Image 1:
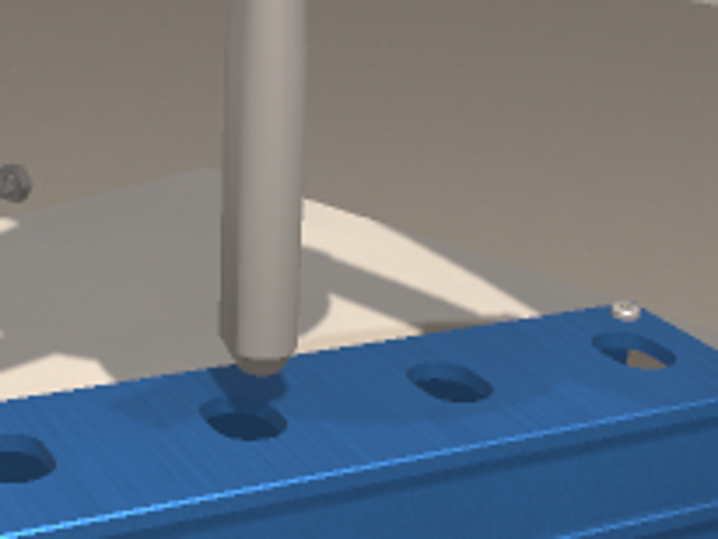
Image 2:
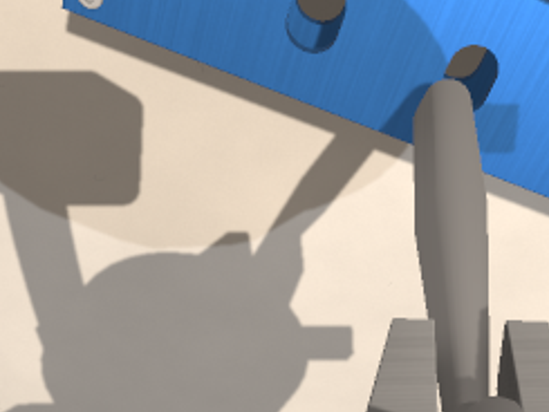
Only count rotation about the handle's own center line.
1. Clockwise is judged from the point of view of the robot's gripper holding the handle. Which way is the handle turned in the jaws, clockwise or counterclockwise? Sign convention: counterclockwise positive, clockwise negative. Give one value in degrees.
-26

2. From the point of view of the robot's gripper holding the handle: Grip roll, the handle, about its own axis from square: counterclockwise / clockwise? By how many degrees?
clockwise, 26 degrees

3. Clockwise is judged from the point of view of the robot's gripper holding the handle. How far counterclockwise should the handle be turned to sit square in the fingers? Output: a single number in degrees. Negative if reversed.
26
